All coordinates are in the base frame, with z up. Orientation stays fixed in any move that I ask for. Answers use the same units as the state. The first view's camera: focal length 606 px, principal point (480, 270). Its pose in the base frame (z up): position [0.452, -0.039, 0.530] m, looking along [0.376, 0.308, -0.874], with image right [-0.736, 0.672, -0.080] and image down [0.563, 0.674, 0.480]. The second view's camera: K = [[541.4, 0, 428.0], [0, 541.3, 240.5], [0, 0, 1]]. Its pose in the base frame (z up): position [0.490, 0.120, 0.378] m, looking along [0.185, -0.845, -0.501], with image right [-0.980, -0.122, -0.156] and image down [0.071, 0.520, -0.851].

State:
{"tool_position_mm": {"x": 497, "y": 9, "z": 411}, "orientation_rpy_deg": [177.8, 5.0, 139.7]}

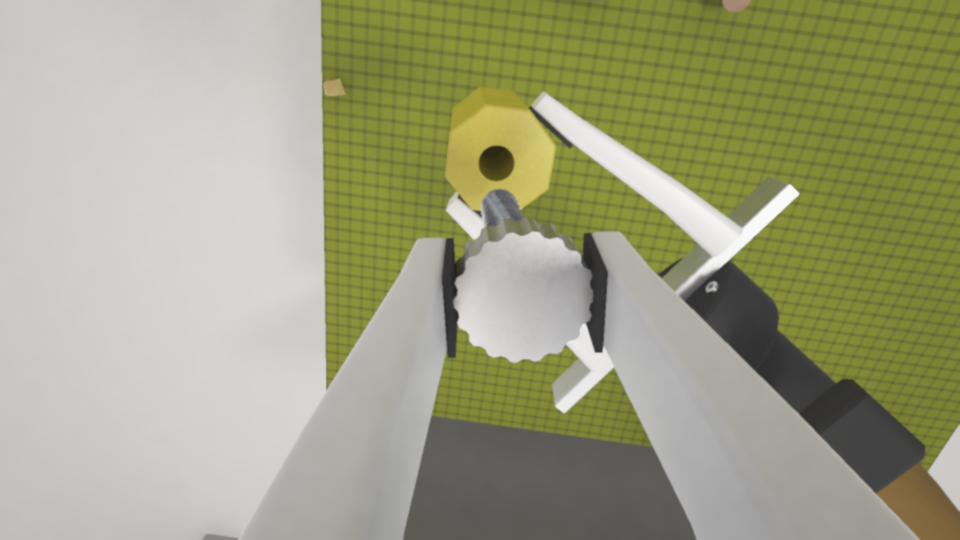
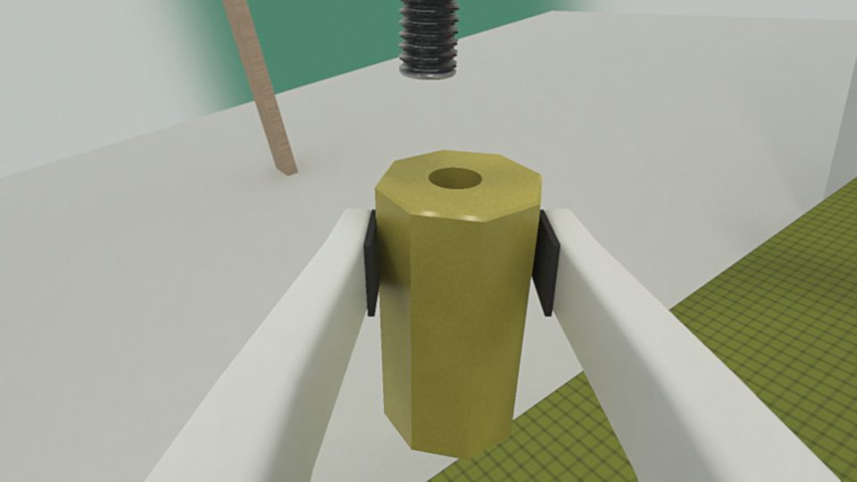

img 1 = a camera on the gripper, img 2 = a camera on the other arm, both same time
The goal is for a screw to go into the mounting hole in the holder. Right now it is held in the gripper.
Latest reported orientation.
[177.8, 5.0, 139.7]
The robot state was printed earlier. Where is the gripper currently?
{"x": 497, "y": 9, "z": 411}
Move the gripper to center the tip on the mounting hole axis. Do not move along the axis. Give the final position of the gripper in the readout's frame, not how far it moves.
{"x": 491, "y": 3, "z": 410}
